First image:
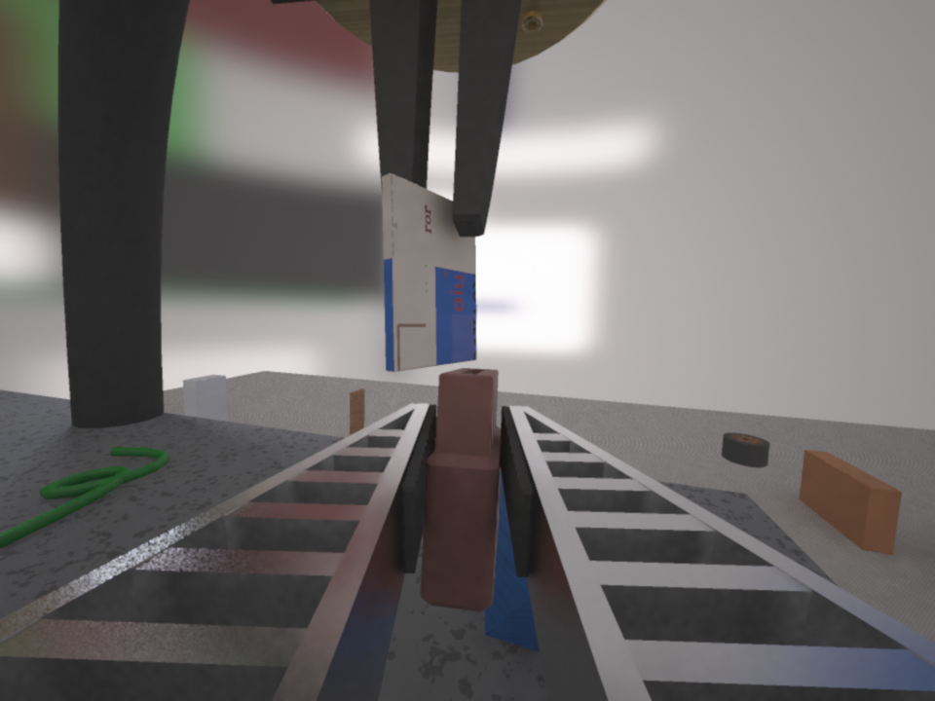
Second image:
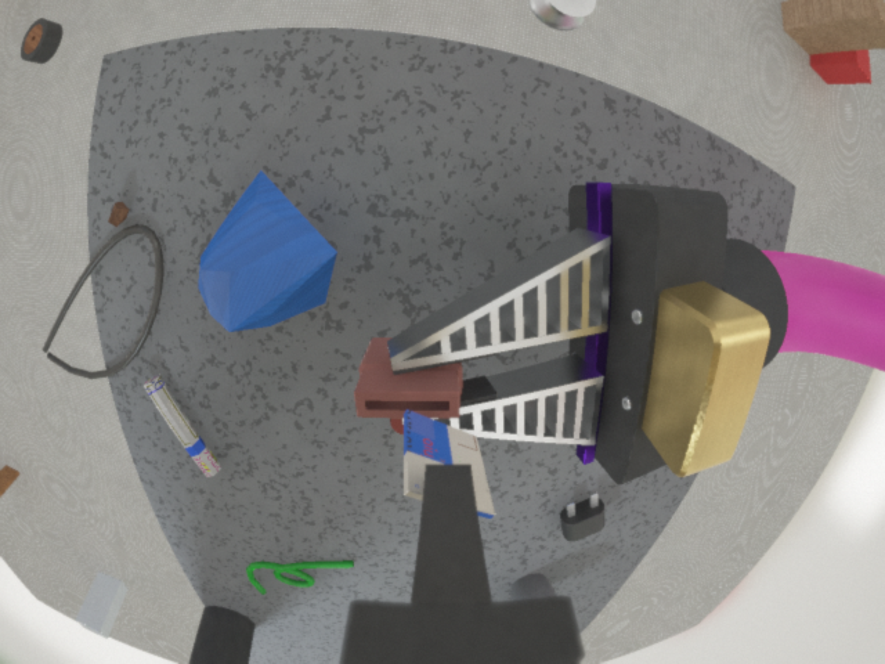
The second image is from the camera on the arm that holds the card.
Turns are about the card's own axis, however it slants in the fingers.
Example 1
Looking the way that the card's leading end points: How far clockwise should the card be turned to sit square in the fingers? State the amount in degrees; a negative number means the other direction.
-29

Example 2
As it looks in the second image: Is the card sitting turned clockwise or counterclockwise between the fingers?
Clockwise

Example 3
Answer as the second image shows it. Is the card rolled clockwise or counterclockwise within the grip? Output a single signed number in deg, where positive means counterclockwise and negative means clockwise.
-29

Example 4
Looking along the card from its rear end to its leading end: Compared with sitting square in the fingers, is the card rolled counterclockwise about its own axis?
No
